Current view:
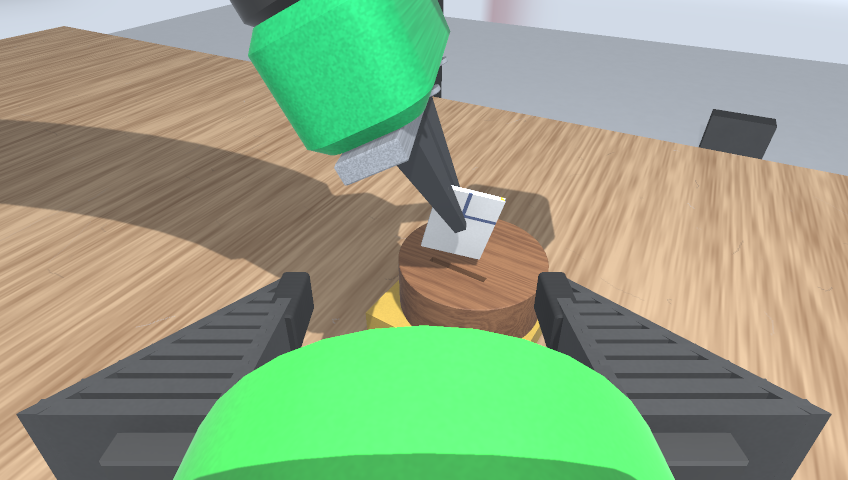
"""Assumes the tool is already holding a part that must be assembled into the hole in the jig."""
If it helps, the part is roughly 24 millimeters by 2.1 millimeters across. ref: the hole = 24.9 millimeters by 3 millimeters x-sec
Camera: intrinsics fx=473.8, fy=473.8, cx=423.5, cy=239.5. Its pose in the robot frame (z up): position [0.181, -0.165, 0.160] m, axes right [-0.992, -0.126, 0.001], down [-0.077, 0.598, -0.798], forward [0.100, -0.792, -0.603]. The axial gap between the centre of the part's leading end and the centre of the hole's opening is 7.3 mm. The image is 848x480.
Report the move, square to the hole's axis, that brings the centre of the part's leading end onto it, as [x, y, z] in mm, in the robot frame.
[-3.3, 2.0, 0.0]
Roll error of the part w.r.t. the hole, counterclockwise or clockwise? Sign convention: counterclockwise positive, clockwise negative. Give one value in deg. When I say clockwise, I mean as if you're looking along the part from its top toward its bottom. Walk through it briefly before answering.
Across its bottom, its midline runs from [421, 244] to [479, 258]
Matched to the hole, that would run from [425, 235] to [475, 267]
So it's rolled about 27° counterclockwise
Final answer: +27
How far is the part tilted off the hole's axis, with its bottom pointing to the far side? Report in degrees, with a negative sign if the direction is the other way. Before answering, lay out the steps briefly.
If it were straight, the part would be seen about 52° from end-on
It's seen about 44° from end-on
Its top leans 52 - 44 = 8° to the near side, so its bottom points to the far side
Final answer: +8
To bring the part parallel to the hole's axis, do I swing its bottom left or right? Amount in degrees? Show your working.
Bottom at [450, 251]
30 mm back along its center line: [471, 196]
If it were straight, that would be at [453, 186]
The difference has a component of 18.4 px right
At about 2.81 px/mm, that's 18.4 / 2.81 = 6.5 mm
Its top leans asin(6.5 / 30) = 13° that way, so its bottom points left
Final answer: 13 deg right
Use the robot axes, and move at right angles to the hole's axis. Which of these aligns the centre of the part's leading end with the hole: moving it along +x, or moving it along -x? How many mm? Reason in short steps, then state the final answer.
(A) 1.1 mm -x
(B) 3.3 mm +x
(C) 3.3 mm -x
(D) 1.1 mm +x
Move right ≈ 3.2 mm, along [-1.00, -0.04, 0.00]
Move to the far side ≈ -2.2 mm, along [0.04, -1.00, 0.00]
x: 3.2 × -1.0 + -2.2 × 0.04 = -3.3 mm
Final answer: C
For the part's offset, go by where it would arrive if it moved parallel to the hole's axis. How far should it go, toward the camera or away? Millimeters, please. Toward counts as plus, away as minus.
+2.2 mm
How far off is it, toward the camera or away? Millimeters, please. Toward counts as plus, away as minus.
-2.2 mm
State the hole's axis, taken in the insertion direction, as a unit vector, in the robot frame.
[0.00, 0.00, -1.00]
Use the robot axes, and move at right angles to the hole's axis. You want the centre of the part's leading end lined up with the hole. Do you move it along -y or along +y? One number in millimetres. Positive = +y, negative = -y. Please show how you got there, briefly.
Move right ≈ 3.2 mm, along [-1.00, -0.04, 0.00]
Move to the far side ≈ -2.2 mm, along [0.04, -1.00, 0.00]
y: 3.2 × -0.04 + -2.2 × -1.0 = 2.1 mm
Final answer: +2.1
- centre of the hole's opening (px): [457, 269]
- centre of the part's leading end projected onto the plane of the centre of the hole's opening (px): [449, 265]
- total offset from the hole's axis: 3.8 mm
